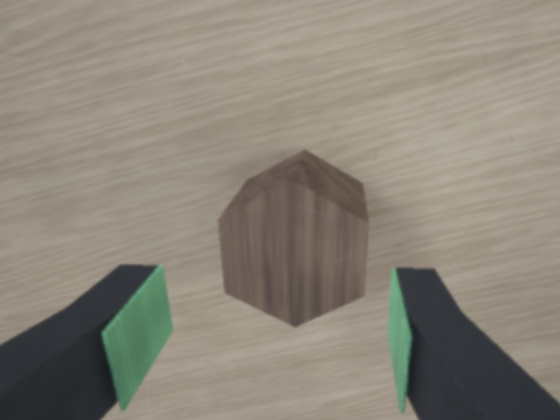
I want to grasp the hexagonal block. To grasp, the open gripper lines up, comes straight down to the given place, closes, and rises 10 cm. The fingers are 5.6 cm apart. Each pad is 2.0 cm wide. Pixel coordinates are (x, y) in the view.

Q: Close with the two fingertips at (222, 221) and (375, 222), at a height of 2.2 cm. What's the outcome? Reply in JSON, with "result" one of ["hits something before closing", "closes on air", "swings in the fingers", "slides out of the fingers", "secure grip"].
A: {"result": "secure grip"}
